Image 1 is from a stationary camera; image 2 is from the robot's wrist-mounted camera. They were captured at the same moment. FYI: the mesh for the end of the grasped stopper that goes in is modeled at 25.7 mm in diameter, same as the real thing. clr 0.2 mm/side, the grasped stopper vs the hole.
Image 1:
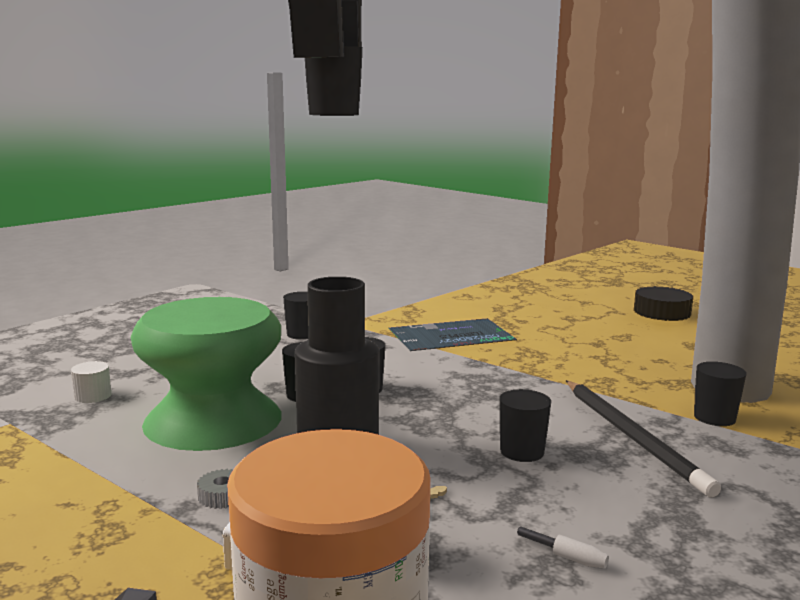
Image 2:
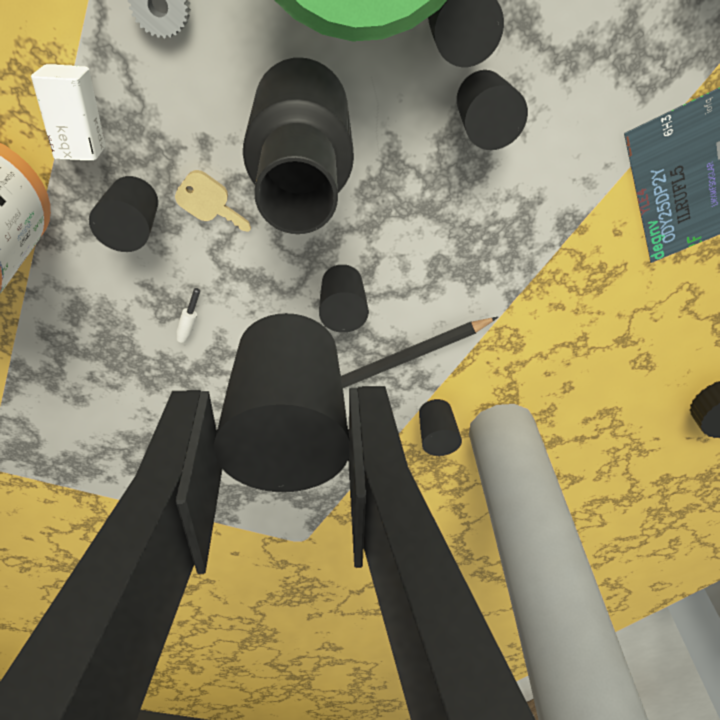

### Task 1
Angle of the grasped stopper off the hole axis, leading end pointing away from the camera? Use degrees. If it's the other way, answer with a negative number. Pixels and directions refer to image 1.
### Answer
0
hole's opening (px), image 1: (336, 283)
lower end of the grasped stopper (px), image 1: (334, 114)
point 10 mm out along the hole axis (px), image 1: (336, 264)
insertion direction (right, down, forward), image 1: [-0.01, 0.96, 0.28]
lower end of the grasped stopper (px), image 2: (287, 352)
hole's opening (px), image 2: (296, 197)
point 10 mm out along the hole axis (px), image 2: (295, 211)
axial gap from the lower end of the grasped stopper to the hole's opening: 82.7 mm
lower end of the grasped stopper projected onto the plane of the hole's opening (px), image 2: (296, 197)
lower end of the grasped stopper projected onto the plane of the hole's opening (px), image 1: (336, 283)
